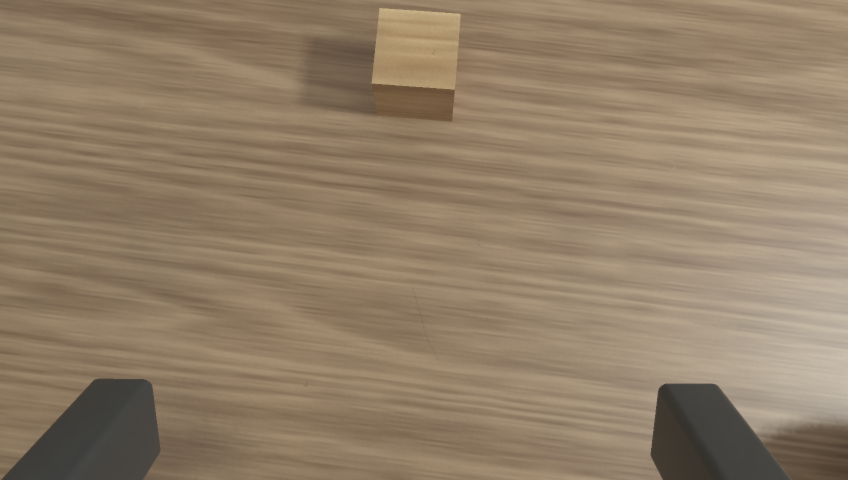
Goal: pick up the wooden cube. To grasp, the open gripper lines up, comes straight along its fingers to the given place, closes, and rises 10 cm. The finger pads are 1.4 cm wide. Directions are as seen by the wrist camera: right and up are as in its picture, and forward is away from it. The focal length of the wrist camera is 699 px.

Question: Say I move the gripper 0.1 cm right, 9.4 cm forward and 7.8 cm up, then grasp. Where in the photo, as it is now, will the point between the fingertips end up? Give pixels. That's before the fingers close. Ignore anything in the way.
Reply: (418, 67)

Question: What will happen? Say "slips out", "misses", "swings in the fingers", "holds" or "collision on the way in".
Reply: holds

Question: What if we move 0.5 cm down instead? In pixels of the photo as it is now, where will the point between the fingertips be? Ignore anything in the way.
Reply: (404, 451)

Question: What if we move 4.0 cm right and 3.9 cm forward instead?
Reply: (598, 372)

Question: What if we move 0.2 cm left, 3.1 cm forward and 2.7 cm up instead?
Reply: (398, 242)

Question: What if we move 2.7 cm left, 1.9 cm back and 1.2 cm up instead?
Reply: (190, 365)
